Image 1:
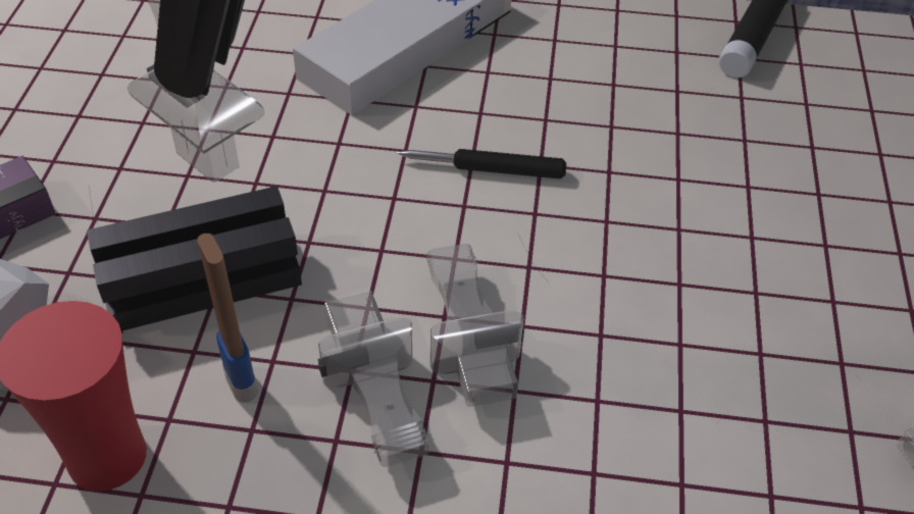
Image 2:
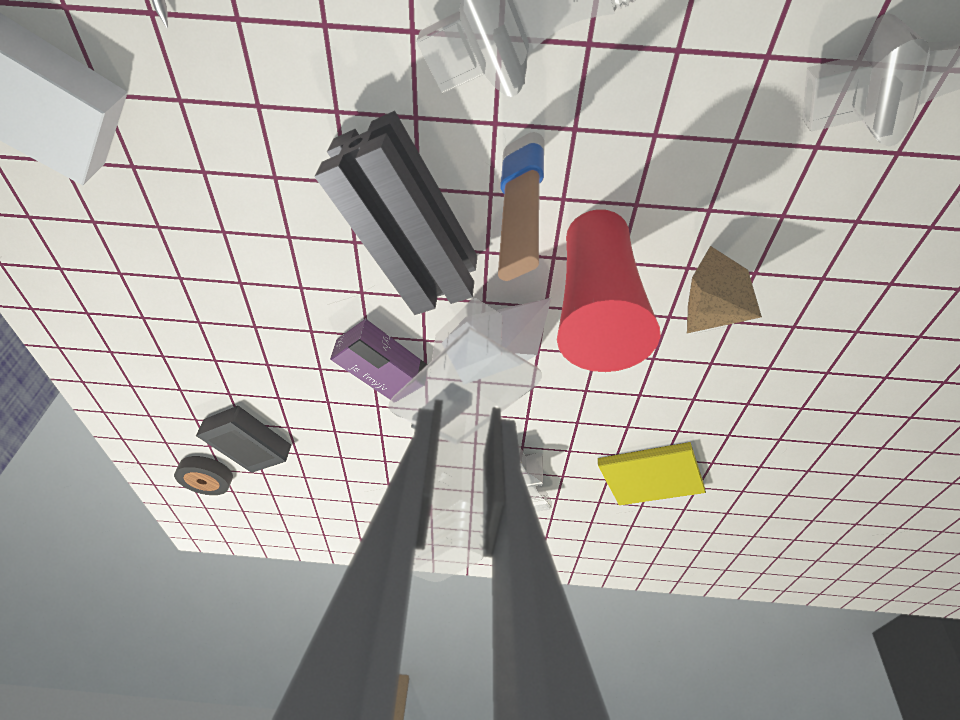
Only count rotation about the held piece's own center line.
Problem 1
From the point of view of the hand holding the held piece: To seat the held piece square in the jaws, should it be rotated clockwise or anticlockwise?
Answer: Anticlockwise
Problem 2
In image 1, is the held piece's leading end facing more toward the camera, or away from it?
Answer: Away
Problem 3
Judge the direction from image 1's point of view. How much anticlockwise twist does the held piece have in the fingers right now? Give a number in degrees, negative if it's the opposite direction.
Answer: -30
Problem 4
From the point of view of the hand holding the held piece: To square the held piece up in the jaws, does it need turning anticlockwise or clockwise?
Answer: Anticlockwise
